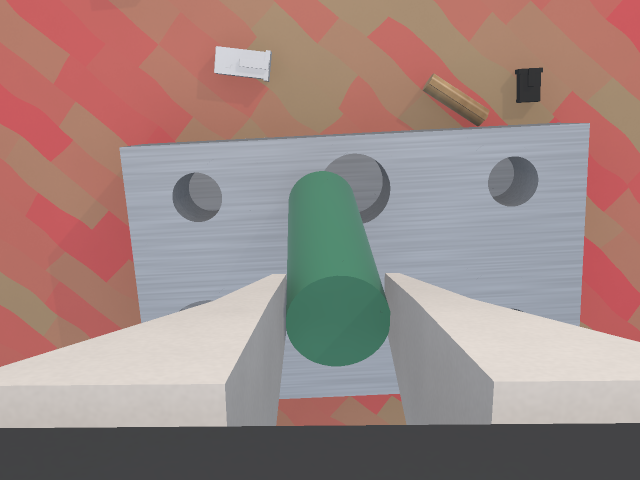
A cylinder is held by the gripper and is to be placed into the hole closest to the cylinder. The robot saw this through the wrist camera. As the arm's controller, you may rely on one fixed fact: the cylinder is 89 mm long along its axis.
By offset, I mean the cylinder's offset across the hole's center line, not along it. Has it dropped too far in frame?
Yes
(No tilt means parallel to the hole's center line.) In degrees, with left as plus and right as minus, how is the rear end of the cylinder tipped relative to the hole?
-3°
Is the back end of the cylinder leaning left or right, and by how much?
Right, 3°
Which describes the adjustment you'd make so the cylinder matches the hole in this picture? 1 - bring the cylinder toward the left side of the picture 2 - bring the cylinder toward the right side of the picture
2
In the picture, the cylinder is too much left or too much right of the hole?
Too much left
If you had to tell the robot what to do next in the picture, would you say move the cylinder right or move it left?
I'd say move it right.
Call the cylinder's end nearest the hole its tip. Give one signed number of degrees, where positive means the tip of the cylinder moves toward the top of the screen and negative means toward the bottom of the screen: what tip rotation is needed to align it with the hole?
-11
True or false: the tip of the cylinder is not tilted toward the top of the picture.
False
